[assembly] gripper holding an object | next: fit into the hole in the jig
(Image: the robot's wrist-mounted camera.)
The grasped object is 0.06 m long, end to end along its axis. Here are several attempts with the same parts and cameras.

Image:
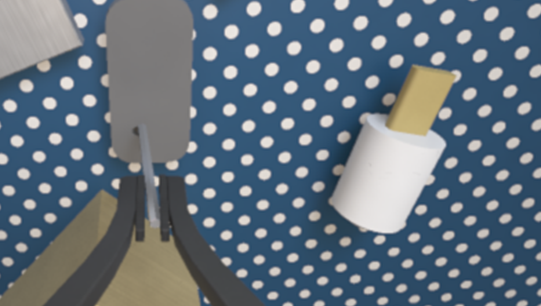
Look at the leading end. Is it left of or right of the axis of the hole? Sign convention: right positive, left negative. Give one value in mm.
+1.7

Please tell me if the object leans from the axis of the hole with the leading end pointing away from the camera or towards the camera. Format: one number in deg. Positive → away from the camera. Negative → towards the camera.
0

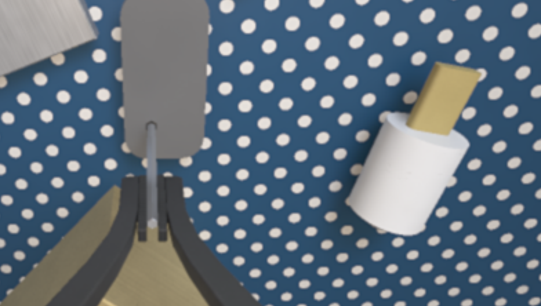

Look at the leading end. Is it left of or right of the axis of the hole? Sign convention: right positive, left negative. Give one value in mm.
0.0

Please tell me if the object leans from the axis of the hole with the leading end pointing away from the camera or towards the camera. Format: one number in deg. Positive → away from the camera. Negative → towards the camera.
0

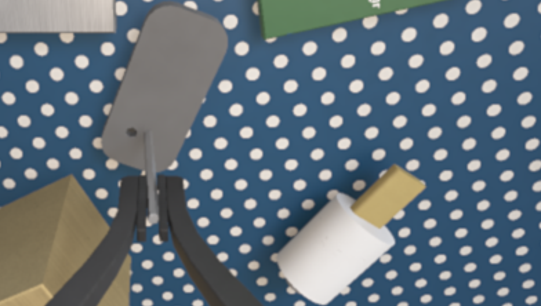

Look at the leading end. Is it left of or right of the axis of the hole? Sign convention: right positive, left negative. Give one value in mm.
+6.2

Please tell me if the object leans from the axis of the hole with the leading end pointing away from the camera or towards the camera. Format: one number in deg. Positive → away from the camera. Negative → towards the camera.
+4

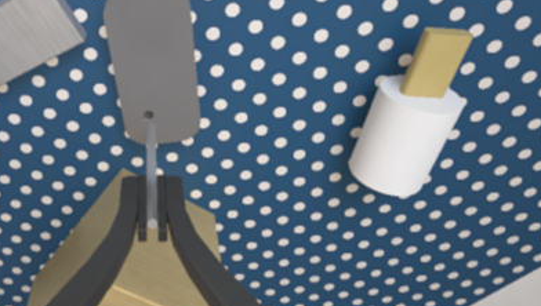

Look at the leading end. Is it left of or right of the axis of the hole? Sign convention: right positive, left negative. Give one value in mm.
+1.1

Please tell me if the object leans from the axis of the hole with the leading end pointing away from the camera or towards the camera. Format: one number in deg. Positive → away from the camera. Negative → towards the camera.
+8
